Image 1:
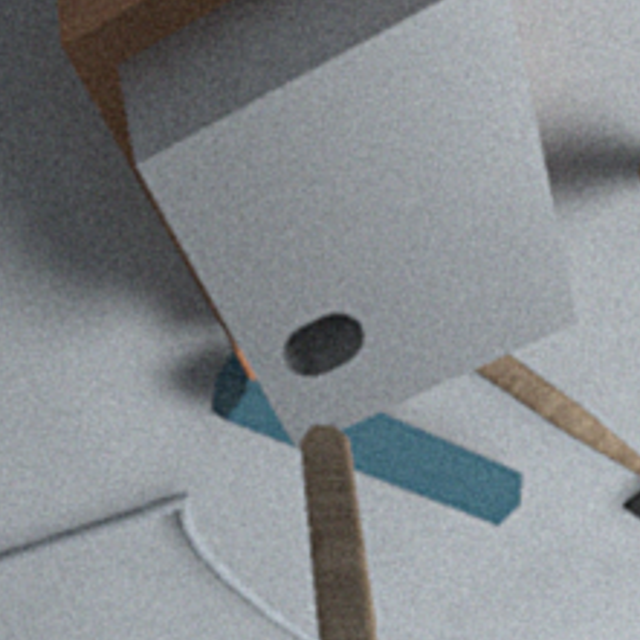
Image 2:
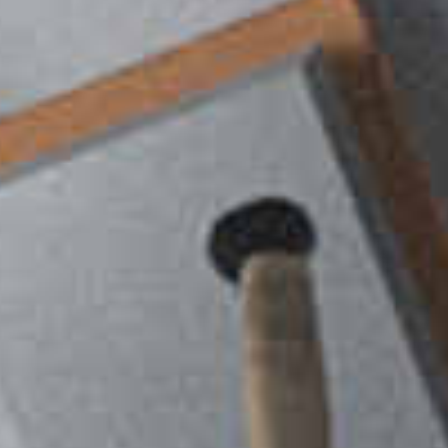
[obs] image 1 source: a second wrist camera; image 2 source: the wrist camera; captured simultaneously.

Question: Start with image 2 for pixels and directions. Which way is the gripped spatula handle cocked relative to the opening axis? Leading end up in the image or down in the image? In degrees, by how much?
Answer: up, 5°
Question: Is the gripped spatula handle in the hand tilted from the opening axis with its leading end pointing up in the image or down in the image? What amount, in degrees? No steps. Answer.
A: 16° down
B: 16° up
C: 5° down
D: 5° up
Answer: D
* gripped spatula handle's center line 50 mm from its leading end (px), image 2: (288, 409)
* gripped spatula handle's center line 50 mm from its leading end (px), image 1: (345, 616)
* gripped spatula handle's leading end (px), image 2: (276, 265)
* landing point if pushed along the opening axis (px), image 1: (300, 358)
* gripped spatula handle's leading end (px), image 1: (323, 431)
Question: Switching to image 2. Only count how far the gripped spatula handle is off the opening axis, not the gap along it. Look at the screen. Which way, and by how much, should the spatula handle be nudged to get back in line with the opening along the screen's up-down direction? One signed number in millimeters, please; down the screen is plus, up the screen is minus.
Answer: +2.5 mm
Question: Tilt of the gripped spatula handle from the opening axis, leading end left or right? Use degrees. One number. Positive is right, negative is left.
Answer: -8
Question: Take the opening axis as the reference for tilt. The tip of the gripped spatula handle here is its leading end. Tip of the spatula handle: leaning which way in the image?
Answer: Left
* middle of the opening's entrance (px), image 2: (261, 242)
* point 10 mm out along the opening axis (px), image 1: (333, 376)
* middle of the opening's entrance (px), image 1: (323, 345)
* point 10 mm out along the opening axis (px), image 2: (254, 258)
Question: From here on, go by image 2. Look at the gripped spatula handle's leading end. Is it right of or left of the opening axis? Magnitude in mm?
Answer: right, 4.8 mm
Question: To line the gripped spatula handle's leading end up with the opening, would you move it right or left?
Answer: left
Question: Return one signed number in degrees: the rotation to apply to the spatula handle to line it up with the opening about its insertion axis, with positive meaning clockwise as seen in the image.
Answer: -26
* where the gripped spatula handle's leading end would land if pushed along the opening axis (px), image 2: (292, 228)
